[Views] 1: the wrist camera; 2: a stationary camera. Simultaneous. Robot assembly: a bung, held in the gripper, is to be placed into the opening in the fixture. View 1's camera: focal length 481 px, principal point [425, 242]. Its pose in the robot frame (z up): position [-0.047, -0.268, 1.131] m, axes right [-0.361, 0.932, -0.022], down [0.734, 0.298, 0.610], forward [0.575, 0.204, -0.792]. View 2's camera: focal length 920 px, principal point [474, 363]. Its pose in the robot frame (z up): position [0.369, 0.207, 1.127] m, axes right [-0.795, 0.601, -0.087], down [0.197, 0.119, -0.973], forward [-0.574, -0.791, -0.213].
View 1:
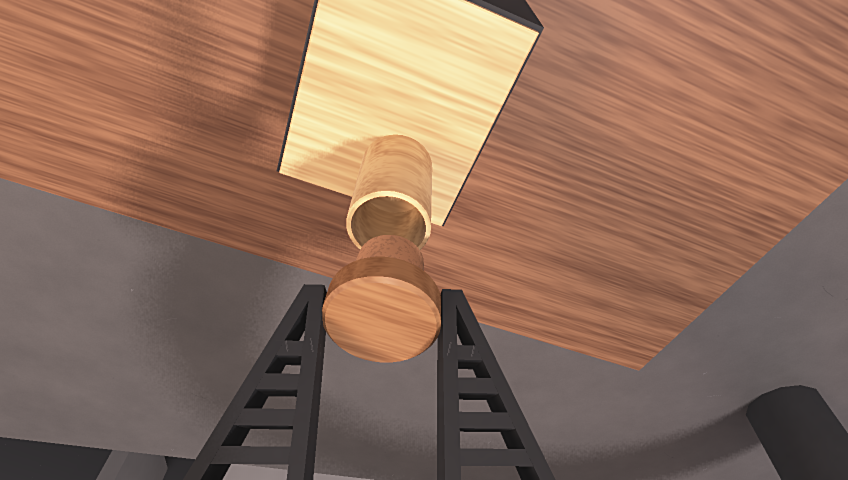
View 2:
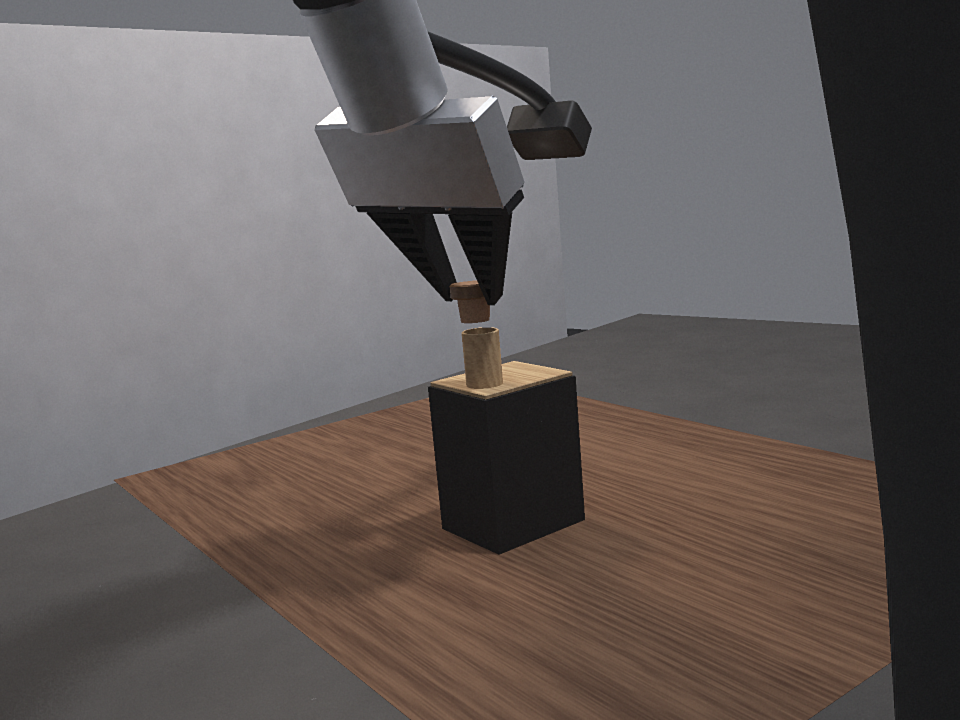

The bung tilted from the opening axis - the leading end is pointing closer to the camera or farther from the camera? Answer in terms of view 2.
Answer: closer
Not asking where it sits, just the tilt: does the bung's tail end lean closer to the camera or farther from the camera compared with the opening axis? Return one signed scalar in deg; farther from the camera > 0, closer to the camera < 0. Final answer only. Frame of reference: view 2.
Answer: 2.1
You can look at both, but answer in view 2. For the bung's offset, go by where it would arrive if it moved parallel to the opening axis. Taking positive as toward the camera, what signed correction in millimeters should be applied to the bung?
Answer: -5.6 mm
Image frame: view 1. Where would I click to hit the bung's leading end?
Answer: [390, 261]
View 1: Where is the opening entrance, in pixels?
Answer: [388, 228]
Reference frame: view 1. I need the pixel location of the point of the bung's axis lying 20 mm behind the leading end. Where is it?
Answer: [382, 313]
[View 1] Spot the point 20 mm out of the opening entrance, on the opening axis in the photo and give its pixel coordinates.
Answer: [381, 276]
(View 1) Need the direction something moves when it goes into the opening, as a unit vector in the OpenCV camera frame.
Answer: [0.02, -0.61, 0.79]
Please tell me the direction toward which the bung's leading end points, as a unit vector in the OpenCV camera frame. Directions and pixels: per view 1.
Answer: [0.04, -0.58, 0.81]
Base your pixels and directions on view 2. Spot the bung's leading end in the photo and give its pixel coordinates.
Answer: [475, 321]
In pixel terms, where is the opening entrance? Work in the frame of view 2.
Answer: [479, 330]
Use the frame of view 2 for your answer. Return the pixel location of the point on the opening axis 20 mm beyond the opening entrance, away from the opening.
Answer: [477, 299]
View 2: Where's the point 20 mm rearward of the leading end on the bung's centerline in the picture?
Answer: [472, 289]
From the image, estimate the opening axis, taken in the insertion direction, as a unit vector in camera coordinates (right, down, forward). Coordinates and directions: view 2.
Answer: [0.09, 0.97, 0.21]
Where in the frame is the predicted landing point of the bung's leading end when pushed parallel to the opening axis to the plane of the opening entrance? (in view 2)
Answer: [476, 332]
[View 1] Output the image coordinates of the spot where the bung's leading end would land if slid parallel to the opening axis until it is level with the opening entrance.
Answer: [392, 245]
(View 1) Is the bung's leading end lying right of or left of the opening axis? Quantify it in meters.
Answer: right, 0.0019 m
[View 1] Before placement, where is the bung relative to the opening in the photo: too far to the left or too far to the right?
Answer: It's too far to the right.
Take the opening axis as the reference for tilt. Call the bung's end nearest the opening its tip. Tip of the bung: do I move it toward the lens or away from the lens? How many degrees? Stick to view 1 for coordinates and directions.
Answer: Toward the lens, 1.7°
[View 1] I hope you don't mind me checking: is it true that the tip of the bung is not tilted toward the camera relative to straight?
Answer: Yes
